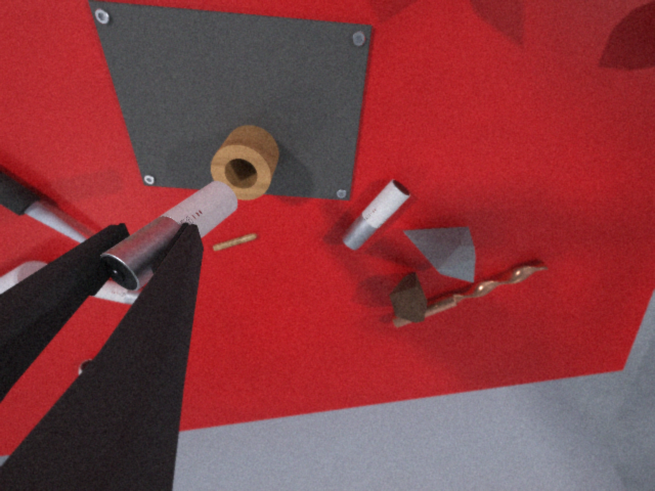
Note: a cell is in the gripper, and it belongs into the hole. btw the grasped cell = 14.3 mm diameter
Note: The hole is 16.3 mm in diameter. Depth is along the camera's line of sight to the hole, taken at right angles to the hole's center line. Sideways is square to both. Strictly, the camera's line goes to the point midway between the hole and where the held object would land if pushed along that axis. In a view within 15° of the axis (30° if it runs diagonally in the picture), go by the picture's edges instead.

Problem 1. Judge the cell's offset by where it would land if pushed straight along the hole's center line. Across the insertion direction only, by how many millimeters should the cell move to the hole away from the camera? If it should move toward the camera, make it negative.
+5.7 mm
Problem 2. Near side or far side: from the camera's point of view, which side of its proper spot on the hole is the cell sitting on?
Near side
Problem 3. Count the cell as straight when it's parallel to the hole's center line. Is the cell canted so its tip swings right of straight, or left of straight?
Right
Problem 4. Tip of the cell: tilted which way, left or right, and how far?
18° to the right
